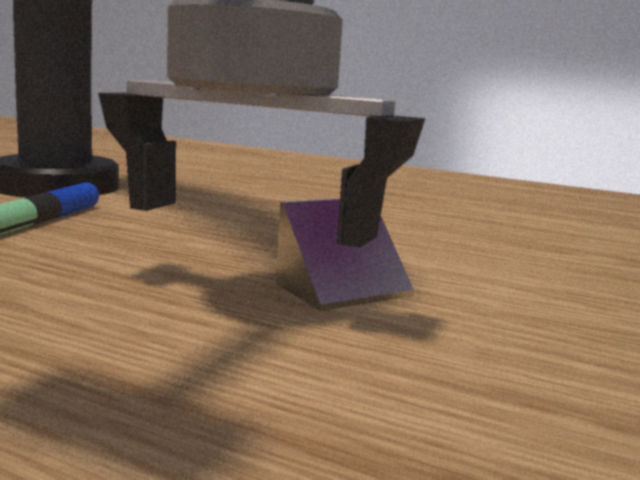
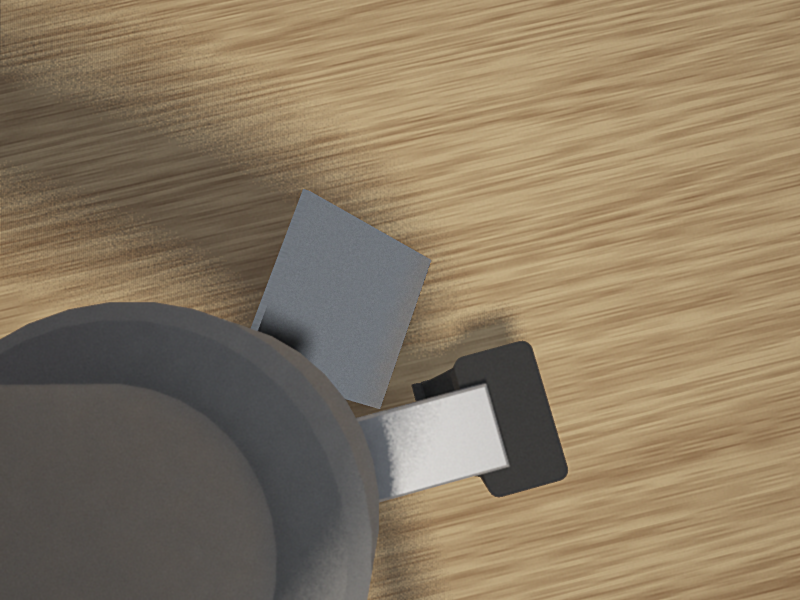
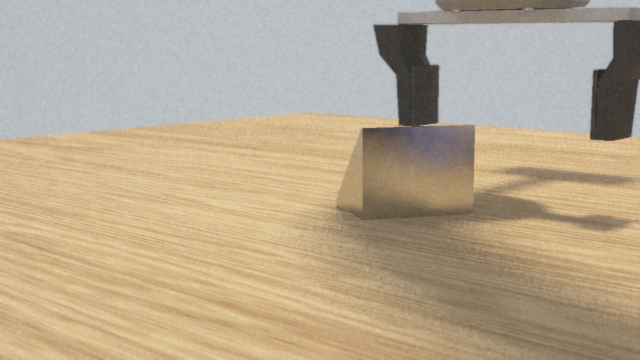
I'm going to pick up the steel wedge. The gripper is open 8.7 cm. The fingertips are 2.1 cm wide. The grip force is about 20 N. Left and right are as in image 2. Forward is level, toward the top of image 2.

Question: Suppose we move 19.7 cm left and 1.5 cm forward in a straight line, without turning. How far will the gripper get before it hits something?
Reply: About 4.0 cm
